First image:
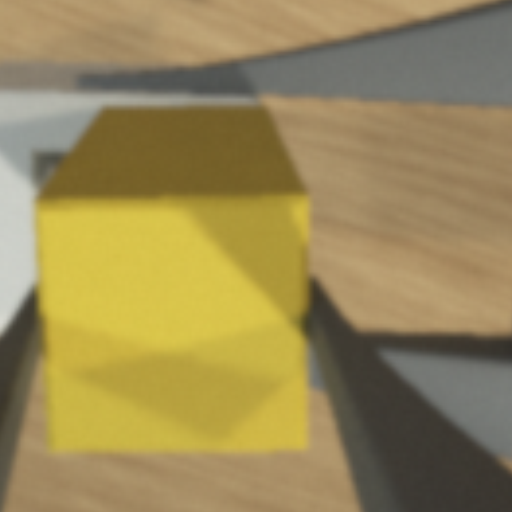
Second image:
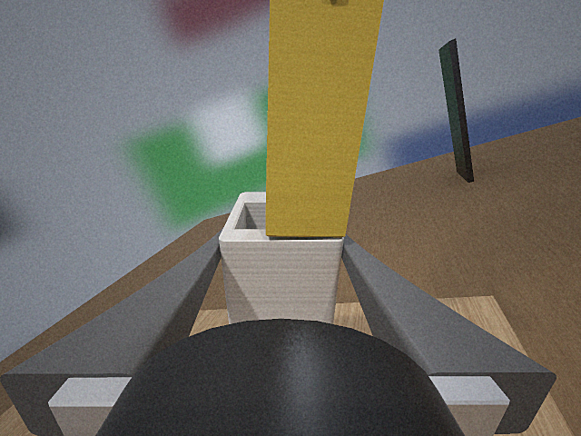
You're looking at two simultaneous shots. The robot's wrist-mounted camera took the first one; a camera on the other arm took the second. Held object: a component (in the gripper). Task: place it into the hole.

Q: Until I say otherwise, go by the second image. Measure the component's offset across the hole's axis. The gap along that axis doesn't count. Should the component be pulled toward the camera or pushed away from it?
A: pushed

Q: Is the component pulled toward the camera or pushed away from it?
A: pulled

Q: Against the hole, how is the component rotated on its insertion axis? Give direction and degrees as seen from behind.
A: Anticlockwise 3.2°

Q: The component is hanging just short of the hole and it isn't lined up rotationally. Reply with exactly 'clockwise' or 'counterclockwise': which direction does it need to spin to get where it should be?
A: clockwise

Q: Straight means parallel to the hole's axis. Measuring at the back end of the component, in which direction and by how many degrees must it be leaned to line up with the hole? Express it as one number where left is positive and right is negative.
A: +2.3°

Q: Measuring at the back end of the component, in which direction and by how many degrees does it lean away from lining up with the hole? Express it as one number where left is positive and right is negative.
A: -2.3°

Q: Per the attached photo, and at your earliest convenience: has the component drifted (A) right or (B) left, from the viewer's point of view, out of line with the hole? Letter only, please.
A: A
